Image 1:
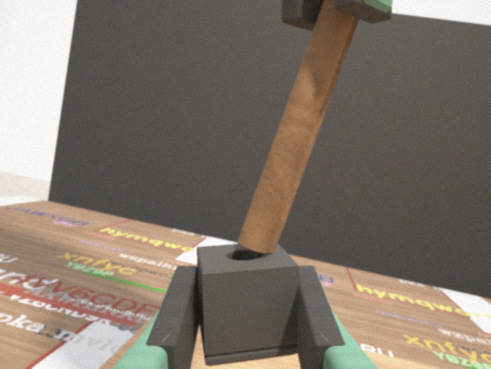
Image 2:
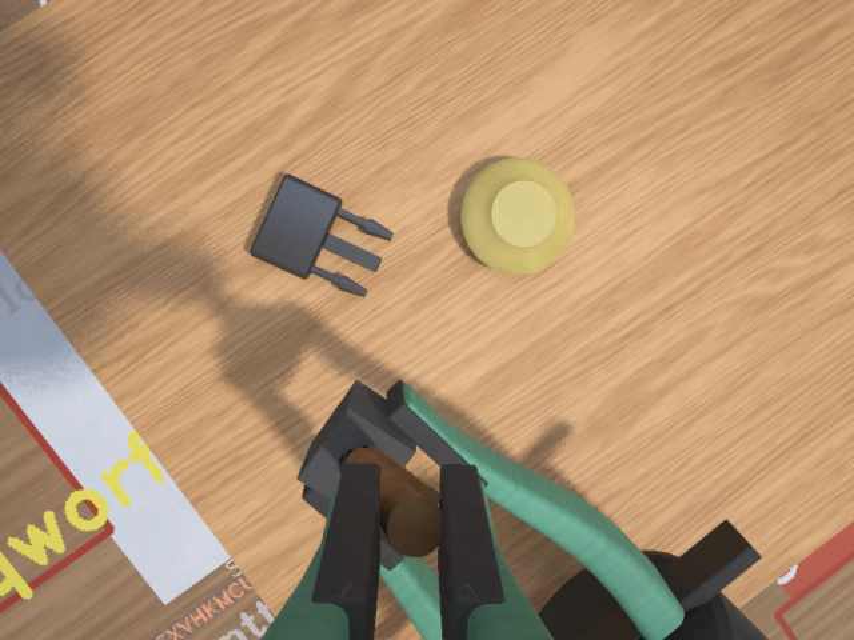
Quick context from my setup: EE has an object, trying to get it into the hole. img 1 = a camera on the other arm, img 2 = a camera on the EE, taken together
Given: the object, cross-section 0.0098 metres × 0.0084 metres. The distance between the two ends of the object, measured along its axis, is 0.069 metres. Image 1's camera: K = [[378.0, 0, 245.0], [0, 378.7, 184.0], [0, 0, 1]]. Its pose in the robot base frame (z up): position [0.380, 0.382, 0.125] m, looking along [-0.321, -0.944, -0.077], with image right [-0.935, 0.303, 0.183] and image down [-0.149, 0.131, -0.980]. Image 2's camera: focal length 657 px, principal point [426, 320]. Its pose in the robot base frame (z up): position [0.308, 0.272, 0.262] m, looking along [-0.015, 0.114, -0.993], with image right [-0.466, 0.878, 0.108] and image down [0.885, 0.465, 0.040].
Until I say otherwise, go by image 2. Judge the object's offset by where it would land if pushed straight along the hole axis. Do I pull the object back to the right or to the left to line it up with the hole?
left
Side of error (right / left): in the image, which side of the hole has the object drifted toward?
Right
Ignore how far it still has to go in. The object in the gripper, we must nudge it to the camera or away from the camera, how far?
Away from the camera, 1.8 mm.
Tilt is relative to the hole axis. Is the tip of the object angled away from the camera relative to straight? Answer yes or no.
yes
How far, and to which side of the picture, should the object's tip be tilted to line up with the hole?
7° to the right
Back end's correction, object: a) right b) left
b
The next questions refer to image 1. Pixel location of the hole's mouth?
[243, 254]
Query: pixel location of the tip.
[253, 246]
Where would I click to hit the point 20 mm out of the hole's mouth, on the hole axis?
[242, 177]
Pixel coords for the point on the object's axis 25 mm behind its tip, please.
[286, 154]
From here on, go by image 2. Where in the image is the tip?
[363, 465]
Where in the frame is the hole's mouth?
[355, 466]
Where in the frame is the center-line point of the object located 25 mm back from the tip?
[376, 480]
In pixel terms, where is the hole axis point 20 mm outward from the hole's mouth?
[346, 506]
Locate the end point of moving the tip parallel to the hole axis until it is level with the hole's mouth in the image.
[363, 461]
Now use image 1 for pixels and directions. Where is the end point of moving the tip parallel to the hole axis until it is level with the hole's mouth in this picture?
[253, 254]
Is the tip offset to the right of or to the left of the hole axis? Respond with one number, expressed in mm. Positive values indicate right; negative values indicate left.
2.5
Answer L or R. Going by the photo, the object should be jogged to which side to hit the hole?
L
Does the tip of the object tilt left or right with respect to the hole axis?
Left
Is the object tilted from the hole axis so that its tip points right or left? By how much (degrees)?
Left, 21°
